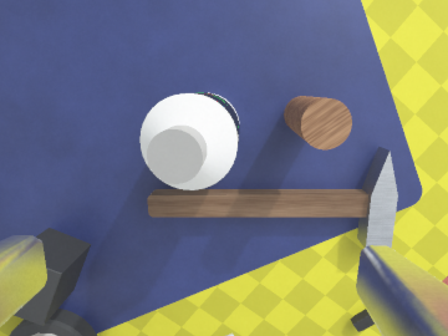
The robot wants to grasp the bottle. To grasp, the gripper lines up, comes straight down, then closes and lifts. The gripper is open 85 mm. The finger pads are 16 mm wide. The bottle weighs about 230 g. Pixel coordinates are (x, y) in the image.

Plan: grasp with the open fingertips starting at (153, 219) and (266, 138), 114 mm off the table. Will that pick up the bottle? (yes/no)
no
